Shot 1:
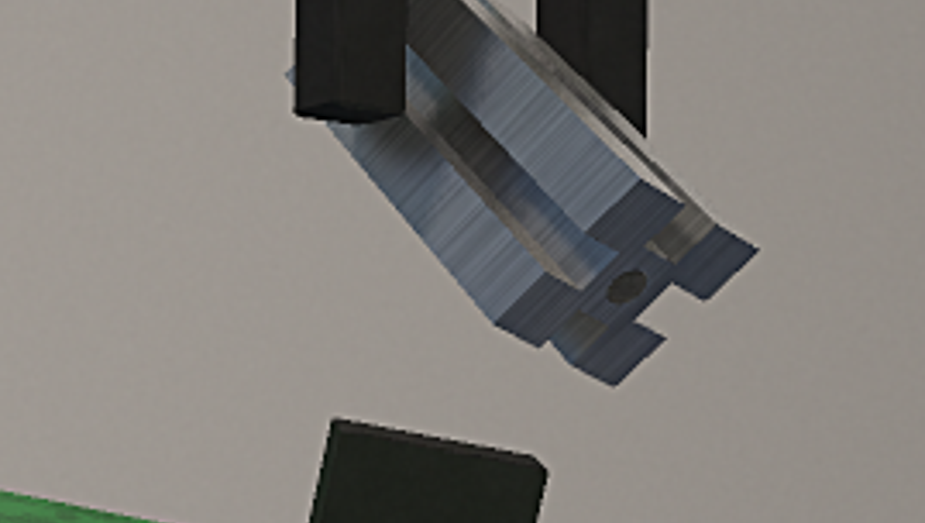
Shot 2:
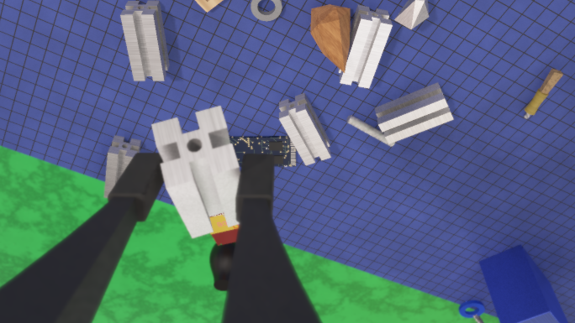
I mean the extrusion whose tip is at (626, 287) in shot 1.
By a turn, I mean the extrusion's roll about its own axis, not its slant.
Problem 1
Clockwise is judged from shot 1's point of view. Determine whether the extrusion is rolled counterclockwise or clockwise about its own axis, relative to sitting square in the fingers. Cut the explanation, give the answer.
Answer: Clockwise

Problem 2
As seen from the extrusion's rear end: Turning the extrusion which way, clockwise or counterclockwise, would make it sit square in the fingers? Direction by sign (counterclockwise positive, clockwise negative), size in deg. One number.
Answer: -18

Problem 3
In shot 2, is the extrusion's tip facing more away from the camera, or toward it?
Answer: Away

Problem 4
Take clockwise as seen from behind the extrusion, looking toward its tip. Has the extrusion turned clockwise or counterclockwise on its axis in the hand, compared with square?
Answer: Counterclockwise

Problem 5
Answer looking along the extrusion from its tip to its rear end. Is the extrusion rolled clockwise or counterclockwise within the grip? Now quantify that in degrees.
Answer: 18° clockwise
